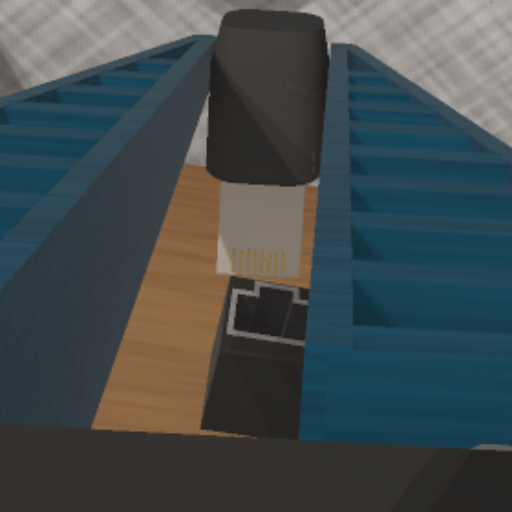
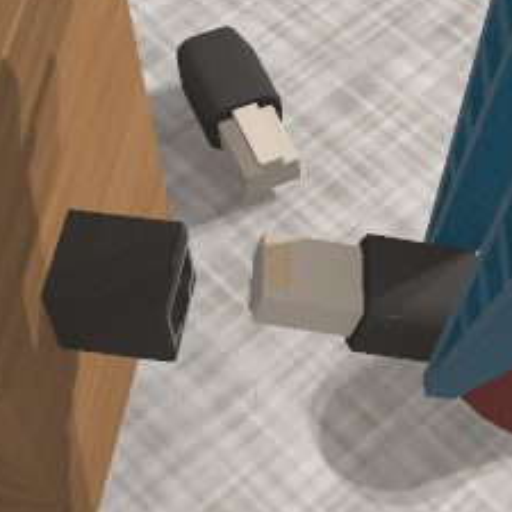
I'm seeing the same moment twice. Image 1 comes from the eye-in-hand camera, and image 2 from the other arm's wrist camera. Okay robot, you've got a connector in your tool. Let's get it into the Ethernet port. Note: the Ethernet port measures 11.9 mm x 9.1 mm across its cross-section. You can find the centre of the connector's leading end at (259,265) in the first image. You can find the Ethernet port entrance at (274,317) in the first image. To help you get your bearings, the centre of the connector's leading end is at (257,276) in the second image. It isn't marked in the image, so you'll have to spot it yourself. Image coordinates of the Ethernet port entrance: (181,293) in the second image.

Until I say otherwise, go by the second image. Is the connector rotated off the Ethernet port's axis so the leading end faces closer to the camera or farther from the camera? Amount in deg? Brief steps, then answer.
If it were straight, the connector would be seen about 81° from end-on
It's seen about 101° from end-on
Its back end leans 101 - 81 = 20° farther from the camera, so its leading end points closer to the camera
=> closer, 20°
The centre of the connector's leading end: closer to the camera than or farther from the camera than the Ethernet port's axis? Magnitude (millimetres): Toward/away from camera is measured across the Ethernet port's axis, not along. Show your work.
The second image: leading end at (257,276), Ethernet port at (181,293)
The first image: leading end at (259,265), Ethernet port at (274,317)
Let g be the gap along the axis, d the offset away from the second image's camera, and s the offset downward in the second image
s ≈ -3.8 mm
In the second image it looks 10.5 mm out along the axis: 0.98 g + 0.21 d = 10.5
In the first image it looks -4.1 mm across the axis (right is positive): -0.65 d + 0.76 s = -4.1
Solving: g = 10.3 mm, d = 1.9 mm
=> farther, 1.9 mm
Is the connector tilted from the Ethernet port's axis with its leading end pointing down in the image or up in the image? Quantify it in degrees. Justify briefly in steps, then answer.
Leading end at (257,276)
20 mm back along its center line: (389,296)
If it were straight, that would be at (395,292)
The difference has a component of 4.4 px down in the image
At about 6.93 px/mm, that's 4.4 / 6.93 = 0.6 mm
Its back end leans asin(0.6 / 20) = 2° that way, so its leading end points up in the image
=> up, 2°
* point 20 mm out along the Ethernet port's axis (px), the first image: (302,218)
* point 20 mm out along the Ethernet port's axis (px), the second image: (319,310)
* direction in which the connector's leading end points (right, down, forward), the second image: [-0.96, -0.15, -0.25]
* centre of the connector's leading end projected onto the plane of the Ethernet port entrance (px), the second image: (187,267)
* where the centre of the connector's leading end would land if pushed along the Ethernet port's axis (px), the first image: (246,315)
